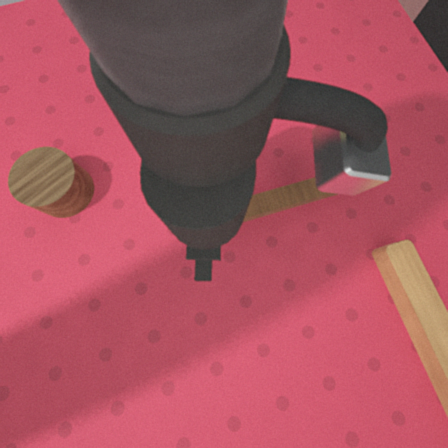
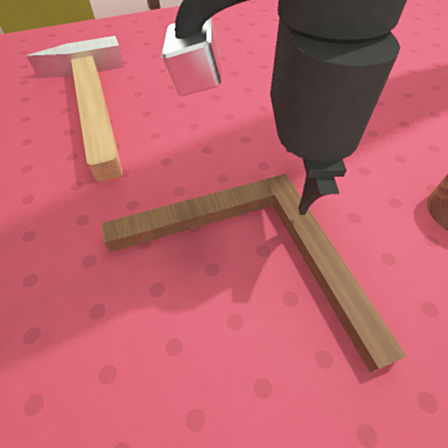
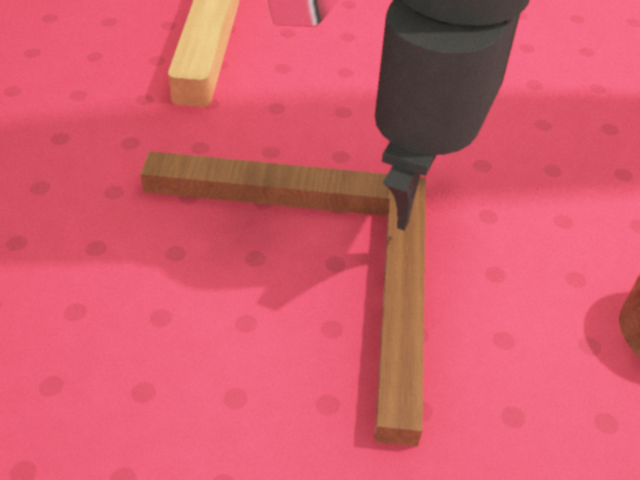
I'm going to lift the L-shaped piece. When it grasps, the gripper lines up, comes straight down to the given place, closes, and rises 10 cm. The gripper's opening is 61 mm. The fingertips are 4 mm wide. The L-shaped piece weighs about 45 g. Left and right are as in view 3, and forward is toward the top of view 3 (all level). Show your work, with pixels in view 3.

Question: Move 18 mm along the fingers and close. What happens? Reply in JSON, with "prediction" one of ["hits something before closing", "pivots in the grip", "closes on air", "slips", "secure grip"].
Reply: Open fingertips: (401, 245) and (438, 173)
Their height above the table: 6 mm
Way in: a finger hits the L-shaped piece at (405, 238).
Answer: {"prediction": "hits something before closing"}
